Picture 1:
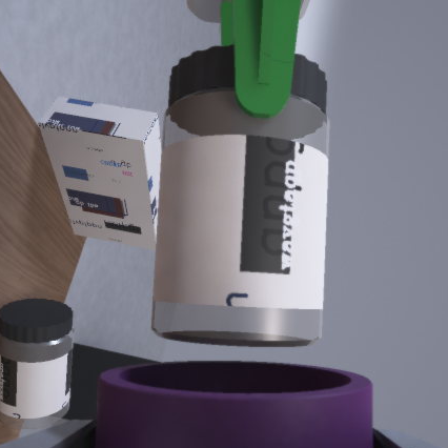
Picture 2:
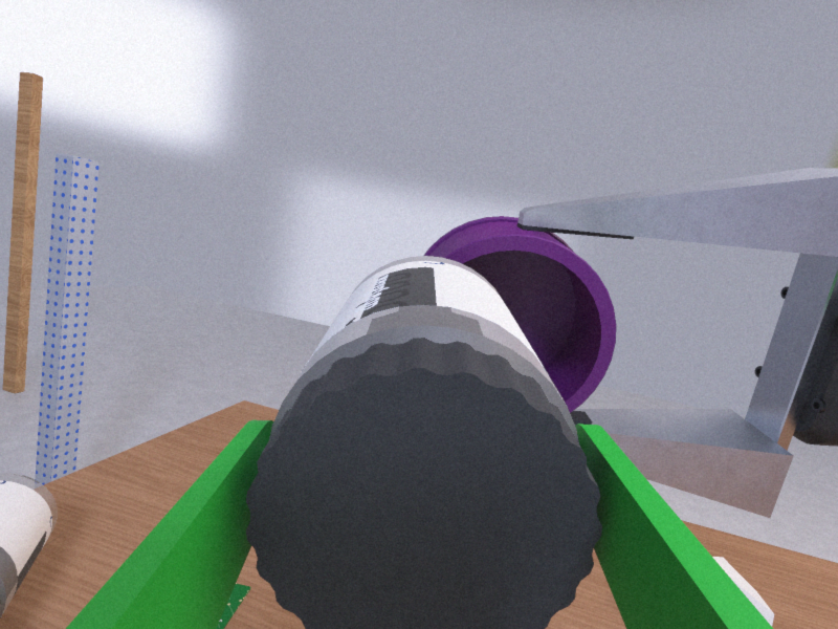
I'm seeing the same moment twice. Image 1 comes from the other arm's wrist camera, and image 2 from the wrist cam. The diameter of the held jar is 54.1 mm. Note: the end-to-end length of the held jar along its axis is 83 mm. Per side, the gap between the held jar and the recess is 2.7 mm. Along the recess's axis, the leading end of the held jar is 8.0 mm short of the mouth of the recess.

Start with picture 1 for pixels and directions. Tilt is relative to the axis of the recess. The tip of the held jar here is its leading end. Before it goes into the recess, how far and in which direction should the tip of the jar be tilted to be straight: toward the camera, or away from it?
2.0° toward the camera

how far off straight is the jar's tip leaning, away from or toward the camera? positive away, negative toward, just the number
+2.0°

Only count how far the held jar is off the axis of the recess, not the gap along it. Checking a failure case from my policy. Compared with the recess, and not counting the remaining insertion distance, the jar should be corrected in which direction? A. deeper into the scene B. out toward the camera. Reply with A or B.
B

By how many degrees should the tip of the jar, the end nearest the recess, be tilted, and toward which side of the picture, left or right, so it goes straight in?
1.7° to the right
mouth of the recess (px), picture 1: (234, 374)
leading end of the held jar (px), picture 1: (235, 337)
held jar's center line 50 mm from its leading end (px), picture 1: (243, 183)
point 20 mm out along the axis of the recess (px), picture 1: (236, 297)
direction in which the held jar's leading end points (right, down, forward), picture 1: [-0.05, 1.00, -0.06]
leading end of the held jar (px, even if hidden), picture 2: (424, 340)
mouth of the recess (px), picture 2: (508, 340)
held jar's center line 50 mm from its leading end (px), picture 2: (423, 419)
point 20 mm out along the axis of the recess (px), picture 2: (516, 365)
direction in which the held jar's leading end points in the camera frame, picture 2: [0.01, -0.28, 0.96]
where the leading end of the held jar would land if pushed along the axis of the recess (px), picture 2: (425, 332)
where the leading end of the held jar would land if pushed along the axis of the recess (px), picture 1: (235, 363)

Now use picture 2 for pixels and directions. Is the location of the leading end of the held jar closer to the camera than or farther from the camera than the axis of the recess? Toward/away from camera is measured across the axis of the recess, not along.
closer

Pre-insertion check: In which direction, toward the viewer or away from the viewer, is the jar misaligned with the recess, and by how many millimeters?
Toward the viewer, 6.3 mm
